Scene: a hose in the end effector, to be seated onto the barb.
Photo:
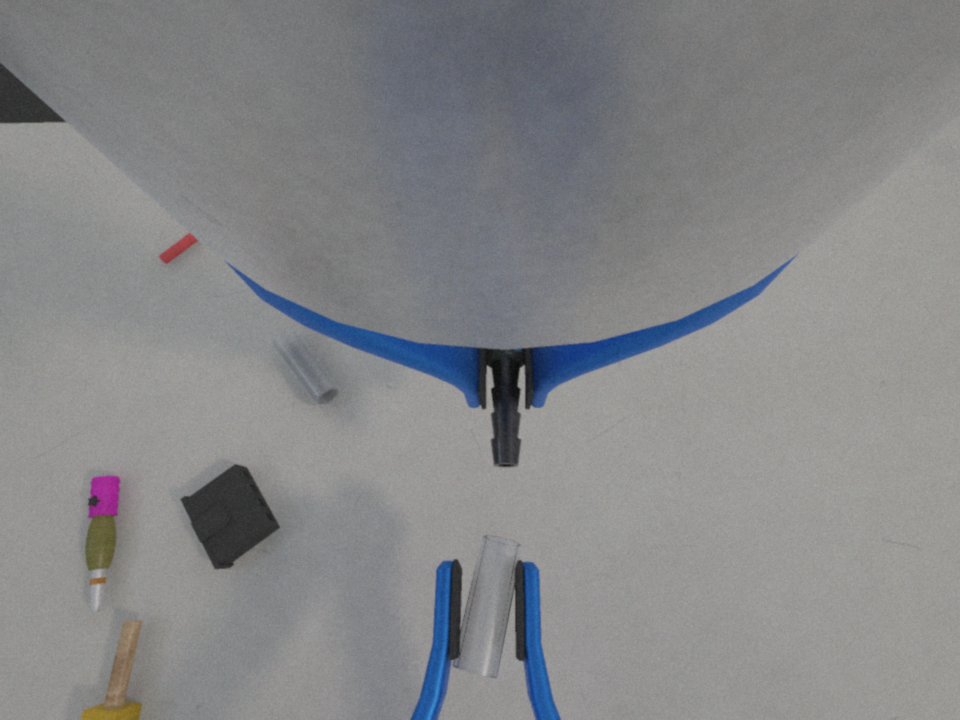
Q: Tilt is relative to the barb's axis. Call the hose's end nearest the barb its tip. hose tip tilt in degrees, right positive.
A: 12.3

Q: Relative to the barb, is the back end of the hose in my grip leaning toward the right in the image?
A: No

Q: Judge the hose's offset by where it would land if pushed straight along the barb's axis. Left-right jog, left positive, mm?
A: -1 mm

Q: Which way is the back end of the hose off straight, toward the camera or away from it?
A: Toward the camera, by 6.1°.

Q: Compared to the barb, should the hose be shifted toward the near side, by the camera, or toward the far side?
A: Toward the near side, 9 mm.
